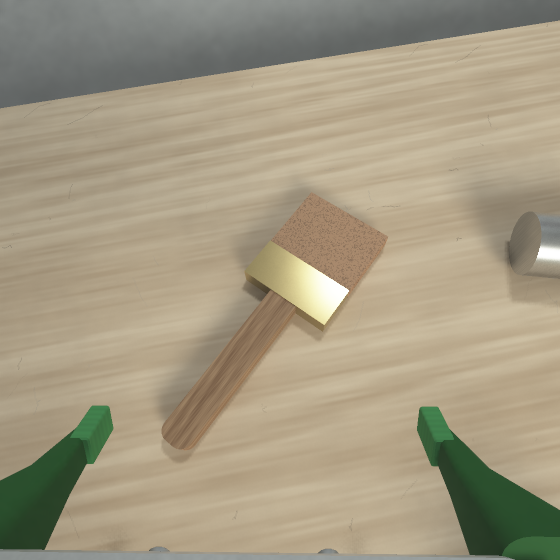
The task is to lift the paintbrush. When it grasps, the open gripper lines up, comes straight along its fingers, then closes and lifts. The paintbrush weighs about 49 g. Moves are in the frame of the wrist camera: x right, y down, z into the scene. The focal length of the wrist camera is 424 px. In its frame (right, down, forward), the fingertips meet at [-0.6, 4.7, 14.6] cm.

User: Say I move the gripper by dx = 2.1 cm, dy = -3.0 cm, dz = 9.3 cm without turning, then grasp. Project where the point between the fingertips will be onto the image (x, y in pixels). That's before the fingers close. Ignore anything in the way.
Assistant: [307, 310]

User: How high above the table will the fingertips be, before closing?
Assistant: 1.7 cm

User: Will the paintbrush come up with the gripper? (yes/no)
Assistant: no

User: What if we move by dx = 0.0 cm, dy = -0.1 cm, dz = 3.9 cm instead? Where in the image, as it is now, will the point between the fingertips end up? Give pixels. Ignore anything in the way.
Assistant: [266, 385]

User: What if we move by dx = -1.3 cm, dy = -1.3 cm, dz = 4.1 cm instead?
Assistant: [236, 358]

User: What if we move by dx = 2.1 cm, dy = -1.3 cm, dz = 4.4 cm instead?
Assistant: [313, 357]
